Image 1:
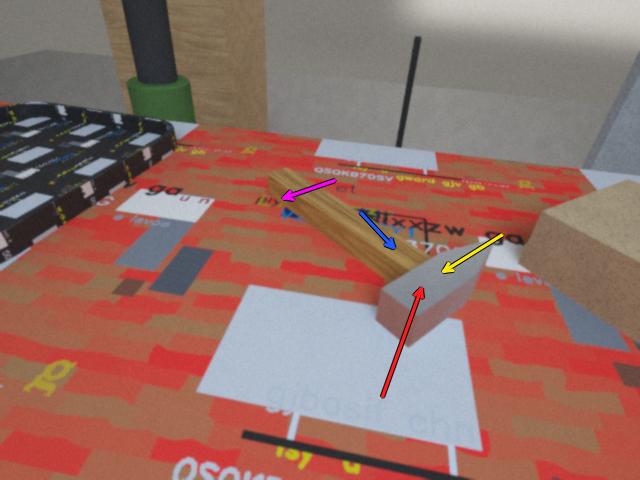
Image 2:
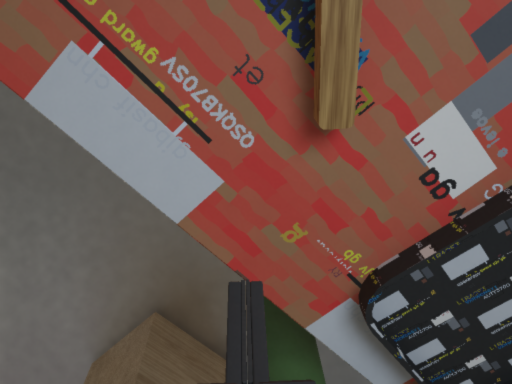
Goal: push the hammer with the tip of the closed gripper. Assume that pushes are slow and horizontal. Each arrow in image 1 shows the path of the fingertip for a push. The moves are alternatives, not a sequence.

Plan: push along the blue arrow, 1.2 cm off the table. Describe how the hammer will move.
It slides, and turns counterclockwise by about 15° (seen from above).

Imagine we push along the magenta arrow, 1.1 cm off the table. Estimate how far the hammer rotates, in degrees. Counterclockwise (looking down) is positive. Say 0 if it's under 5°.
14
